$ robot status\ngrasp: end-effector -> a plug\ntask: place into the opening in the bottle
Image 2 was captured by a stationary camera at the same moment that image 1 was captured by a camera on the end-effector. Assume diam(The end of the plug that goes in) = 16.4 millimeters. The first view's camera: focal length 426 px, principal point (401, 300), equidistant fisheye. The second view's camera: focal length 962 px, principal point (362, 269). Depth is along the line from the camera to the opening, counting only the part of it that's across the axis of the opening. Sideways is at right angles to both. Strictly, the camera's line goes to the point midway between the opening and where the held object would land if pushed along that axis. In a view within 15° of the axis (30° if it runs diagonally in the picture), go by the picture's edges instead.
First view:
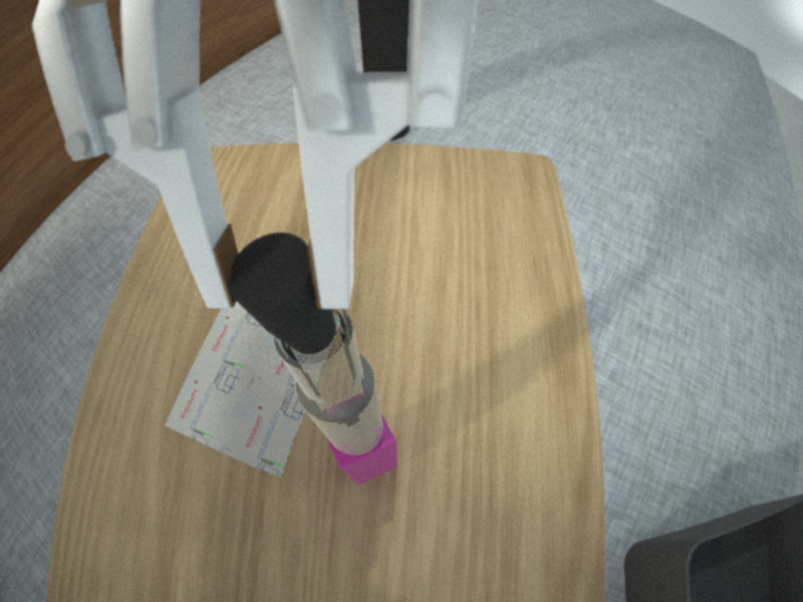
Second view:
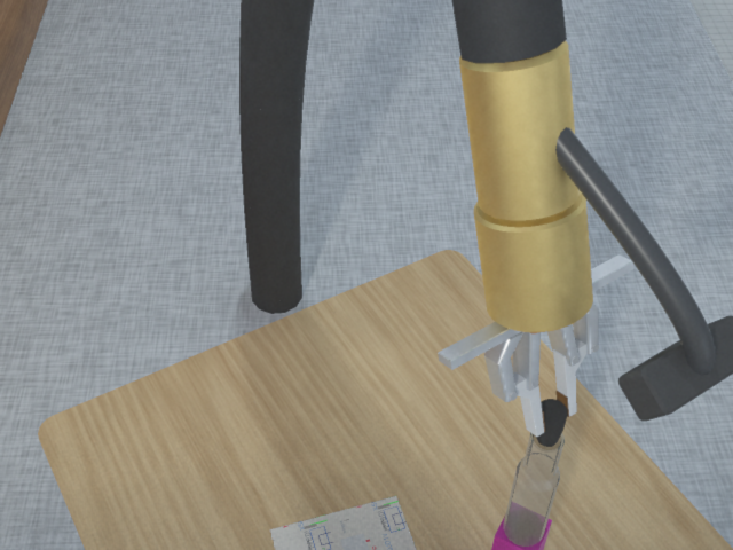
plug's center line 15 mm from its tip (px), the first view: (291, 302)
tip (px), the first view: (311, 330)
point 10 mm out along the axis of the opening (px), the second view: (549, 428)
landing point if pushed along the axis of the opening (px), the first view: (312, 332)

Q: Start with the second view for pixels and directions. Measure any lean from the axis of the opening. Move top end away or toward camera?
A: away
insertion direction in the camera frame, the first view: [0.00, 0.50, 0.87]
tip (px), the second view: (547, 437)
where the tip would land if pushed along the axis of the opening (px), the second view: (547, 438)
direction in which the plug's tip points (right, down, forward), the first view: [0.11, 0.47, 0.88]
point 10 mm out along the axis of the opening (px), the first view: (304, 313)
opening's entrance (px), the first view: (312, 332)
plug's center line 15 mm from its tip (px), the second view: (549, 424)
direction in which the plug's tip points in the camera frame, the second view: [0.06, 0.63, 0.78]

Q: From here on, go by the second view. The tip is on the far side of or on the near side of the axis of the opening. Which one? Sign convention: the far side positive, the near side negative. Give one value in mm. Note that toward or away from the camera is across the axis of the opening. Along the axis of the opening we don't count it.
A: 0
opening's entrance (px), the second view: (547, 438)

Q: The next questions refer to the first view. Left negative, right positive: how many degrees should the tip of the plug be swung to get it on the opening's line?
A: -6°

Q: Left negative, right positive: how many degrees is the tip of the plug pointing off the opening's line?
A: 6°
